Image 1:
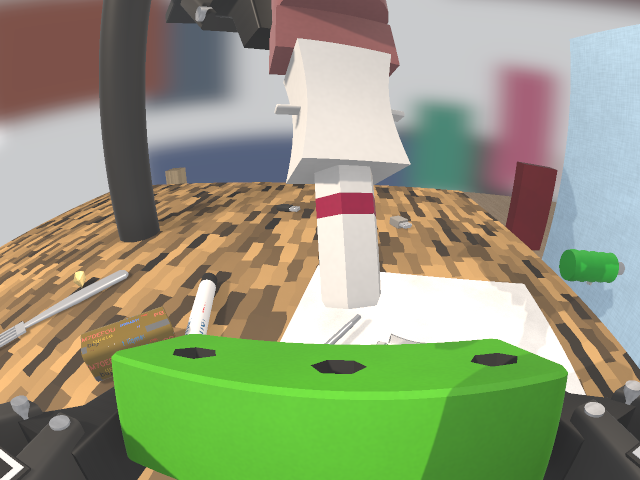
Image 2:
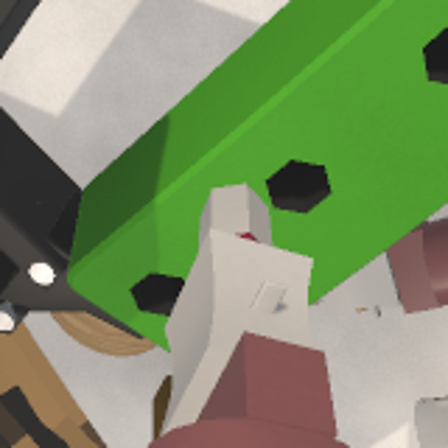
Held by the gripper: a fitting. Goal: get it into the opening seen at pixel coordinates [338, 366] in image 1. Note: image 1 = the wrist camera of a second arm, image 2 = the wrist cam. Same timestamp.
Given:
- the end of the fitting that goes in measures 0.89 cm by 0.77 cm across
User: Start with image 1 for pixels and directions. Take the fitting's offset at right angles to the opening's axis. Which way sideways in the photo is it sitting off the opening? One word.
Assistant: right
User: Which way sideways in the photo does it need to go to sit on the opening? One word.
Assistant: left
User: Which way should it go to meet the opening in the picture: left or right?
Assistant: Left
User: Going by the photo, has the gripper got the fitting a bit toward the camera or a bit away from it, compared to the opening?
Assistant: A bit toward the camera, 11.6 mm.
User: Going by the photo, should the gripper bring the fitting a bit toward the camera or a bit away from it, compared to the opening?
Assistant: A bit away from the camera, 11.6 mm.
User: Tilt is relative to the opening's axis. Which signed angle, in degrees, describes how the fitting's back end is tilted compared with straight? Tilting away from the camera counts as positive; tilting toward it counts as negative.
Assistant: -5°
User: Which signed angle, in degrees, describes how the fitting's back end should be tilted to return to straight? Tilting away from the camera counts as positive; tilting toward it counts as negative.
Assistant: +5°
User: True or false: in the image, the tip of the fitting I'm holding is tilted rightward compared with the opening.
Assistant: True
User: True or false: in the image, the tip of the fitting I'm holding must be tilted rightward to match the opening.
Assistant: False
